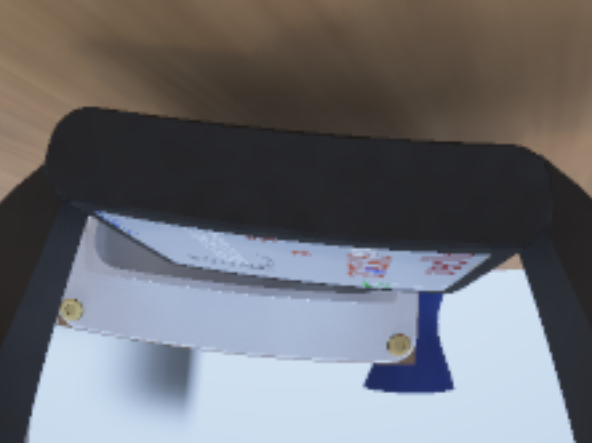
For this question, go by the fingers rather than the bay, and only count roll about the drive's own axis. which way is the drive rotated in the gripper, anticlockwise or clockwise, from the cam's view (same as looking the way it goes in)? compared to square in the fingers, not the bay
clockwise
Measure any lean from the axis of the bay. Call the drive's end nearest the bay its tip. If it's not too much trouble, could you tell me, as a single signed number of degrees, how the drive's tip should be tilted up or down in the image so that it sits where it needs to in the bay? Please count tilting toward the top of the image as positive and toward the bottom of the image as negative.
+5°
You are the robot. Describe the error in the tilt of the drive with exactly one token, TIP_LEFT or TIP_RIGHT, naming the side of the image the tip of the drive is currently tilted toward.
TIP_RIGHT
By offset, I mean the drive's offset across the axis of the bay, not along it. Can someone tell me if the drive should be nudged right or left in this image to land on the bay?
It should be nudged left.
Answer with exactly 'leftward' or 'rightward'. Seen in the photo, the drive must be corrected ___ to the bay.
leftward
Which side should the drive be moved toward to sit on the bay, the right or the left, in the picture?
left
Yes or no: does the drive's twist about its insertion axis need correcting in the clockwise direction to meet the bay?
No
